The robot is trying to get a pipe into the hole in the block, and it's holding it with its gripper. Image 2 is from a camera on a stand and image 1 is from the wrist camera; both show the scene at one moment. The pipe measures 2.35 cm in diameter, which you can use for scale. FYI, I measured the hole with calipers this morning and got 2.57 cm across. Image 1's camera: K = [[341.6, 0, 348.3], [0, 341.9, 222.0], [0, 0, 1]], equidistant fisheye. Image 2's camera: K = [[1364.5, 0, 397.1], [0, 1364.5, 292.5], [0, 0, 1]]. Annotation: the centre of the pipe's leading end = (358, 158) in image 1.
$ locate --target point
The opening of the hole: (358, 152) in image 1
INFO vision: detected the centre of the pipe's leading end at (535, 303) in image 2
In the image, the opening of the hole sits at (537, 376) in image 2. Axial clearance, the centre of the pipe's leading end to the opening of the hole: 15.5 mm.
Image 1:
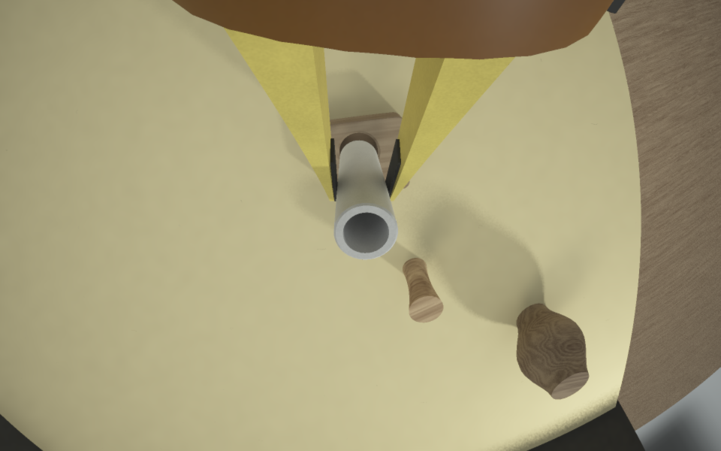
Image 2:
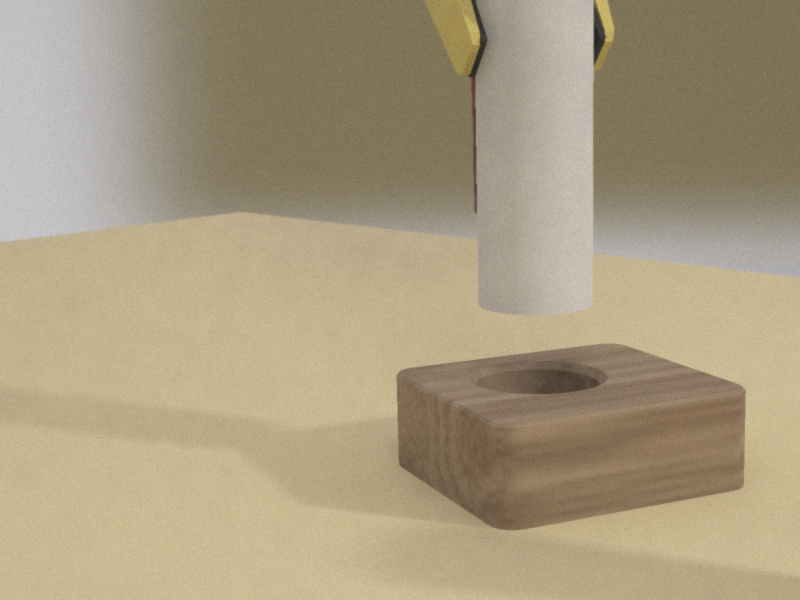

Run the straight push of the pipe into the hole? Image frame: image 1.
Yes. It's lined up and straight, so guide it straight in.
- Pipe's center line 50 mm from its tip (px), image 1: (361, 187)
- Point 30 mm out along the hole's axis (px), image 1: (360, 165)
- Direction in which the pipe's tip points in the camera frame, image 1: [0.00, -0.45, 0.89]
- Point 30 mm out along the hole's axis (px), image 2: (536, 233)
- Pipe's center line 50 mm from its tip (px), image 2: (533, 57)
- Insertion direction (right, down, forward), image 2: [0.03, 0.98, 0.18]
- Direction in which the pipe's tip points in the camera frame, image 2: [0.02, 0.98, 0.18]
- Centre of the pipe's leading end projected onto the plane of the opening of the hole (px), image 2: (535, 376)
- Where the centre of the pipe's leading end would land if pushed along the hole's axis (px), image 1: (358, 152)

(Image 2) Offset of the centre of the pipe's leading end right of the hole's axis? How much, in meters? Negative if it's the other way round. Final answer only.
0.000
